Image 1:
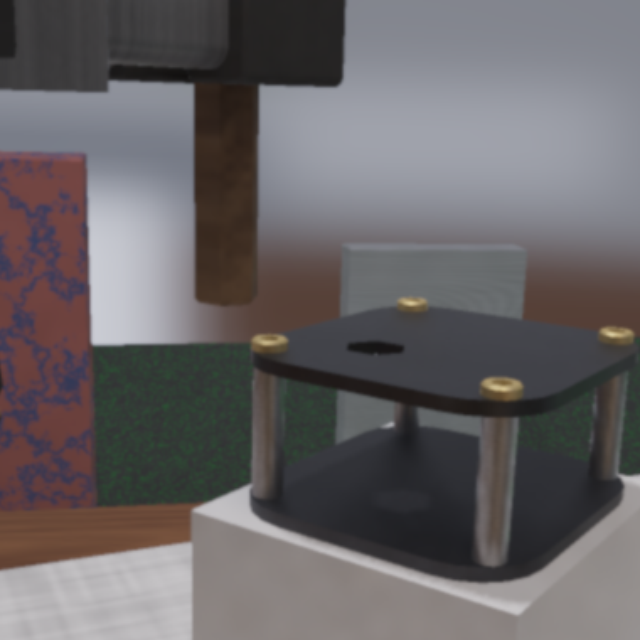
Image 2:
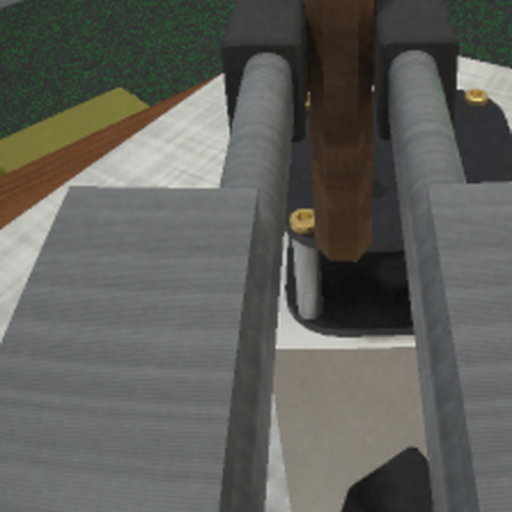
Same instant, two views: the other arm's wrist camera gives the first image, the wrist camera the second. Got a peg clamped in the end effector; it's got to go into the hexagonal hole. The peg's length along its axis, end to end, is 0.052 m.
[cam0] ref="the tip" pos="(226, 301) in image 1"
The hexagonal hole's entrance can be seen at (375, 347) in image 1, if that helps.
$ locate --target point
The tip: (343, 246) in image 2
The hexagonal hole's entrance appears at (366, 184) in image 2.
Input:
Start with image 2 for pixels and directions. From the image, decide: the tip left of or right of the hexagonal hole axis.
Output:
left

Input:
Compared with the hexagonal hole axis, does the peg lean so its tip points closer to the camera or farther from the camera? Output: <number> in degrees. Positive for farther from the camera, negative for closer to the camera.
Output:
0

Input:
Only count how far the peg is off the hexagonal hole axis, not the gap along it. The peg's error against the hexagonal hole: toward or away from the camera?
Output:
Toward

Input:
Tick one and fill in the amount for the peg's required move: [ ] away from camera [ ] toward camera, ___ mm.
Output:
Away from camera, 30.2 mm

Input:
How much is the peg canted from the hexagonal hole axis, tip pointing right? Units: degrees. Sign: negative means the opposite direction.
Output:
0

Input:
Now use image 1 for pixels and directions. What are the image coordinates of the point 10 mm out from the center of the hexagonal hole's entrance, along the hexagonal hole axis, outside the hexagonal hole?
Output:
(378, 284)

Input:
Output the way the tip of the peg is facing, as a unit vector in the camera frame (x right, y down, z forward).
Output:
[-0.03, 0.97, 0.25]

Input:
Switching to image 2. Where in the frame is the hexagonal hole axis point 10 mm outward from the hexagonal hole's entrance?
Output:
(366, 142)

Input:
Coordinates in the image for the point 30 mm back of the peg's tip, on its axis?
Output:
(340, 78)

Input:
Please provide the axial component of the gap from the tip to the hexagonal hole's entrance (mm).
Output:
11.0 mm

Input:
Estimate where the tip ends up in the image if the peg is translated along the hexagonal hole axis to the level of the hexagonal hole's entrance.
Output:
(344, 294)

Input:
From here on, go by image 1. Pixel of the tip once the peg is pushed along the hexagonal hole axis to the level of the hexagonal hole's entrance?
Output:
(226, 380)

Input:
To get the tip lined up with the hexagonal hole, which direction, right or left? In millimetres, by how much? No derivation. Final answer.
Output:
right, 21.7 mm

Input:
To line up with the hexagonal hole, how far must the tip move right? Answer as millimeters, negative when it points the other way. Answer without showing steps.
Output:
21.7
